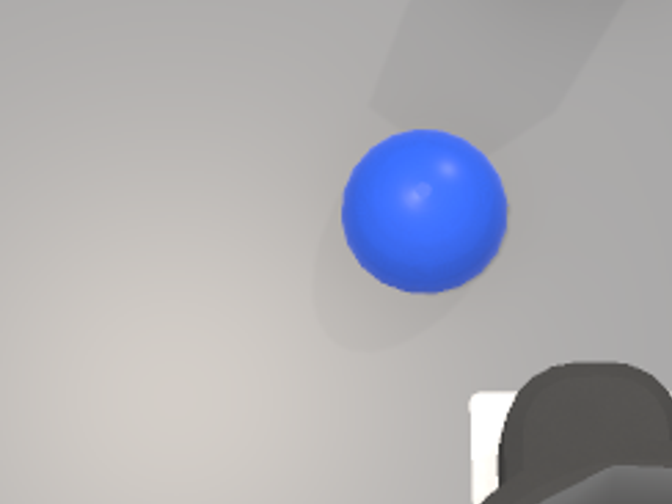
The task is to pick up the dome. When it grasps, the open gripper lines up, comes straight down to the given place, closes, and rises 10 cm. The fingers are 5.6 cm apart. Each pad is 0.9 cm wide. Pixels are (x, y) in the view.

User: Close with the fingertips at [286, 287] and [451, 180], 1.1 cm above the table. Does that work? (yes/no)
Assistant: no
